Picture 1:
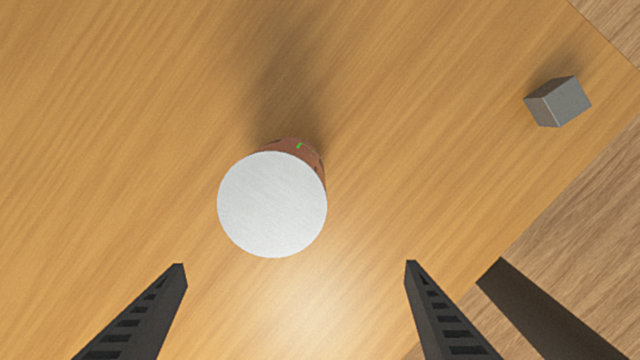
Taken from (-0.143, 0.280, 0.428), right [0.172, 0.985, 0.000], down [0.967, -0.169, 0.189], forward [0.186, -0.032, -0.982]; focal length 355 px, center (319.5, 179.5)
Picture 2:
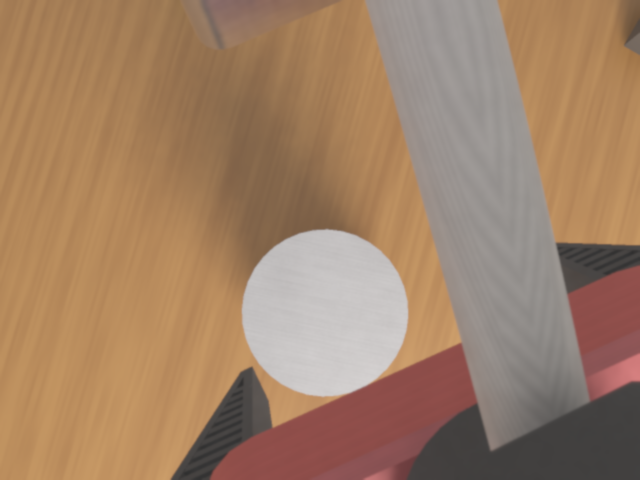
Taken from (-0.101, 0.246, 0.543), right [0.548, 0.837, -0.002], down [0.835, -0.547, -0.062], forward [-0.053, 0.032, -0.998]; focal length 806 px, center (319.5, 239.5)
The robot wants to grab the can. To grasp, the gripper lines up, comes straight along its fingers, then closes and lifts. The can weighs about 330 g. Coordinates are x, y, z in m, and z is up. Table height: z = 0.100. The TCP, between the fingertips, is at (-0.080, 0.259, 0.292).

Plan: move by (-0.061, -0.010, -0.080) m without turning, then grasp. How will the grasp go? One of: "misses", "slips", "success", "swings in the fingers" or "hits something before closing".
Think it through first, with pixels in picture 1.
Open fingertips: (194, 124) and (344, 122)
Their height above the table: 0.112 m
Way in: clear.
Between the pads: nothing. They close 0.007 m to the side of it.
Answer: misses

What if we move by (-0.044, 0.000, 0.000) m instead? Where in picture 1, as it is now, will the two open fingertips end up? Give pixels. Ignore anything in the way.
(158, 169) and (390, 166)

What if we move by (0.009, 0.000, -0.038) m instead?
(217, 258) and (389, 256)

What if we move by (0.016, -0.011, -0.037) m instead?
(198, 274) and (370, 271)

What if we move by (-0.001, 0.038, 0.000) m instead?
(276, 257) and (498, 254)

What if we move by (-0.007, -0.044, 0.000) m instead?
(78, 276) and (296, 273)
